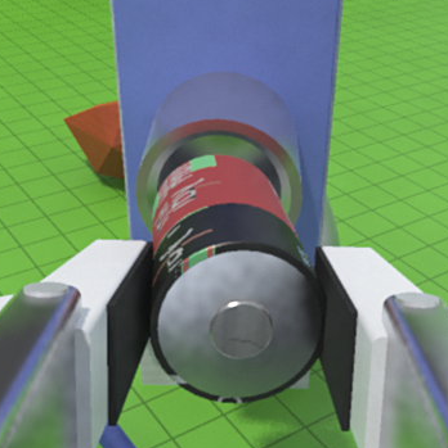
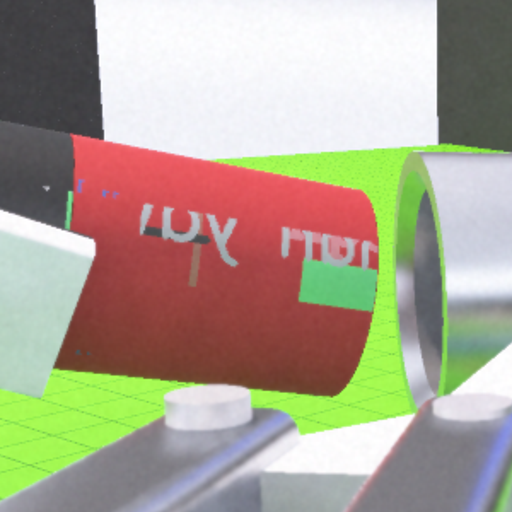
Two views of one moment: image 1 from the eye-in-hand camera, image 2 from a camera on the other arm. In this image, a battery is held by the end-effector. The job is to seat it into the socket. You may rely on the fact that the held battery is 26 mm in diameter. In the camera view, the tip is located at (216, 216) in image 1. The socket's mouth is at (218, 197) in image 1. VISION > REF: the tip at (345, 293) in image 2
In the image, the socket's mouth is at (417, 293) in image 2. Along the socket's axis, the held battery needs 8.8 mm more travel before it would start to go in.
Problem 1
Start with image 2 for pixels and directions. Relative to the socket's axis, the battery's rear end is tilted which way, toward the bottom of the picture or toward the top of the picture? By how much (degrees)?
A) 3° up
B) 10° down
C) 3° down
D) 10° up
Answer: D

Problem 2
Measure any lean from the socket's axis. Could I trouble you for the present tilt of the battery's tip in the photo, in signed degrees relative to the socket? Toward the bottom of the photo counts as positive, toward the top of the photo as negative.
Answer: +10°

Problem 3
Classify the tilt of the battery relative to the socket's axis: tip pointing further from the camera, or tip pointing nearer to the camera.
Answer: Further

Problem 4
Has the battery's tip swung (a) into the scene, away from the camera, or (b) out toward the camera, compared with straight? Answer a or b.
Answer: a
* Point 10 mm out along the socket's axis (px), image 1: (216, 221)
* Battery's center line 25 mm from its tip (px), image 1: (226, 262)
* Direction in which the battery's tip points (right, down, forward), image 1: [-0.12, -0.39, 0.91]
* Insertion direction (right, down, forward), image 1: [0.01, -0.57, 0.82]
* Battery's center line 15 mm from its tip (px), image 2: (216, 274)
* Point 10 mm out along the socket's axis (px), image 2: (335, 296)
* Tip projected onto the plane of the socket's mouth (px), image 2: (417, 291)
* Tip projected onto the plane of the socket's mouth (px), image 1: (218, 196)
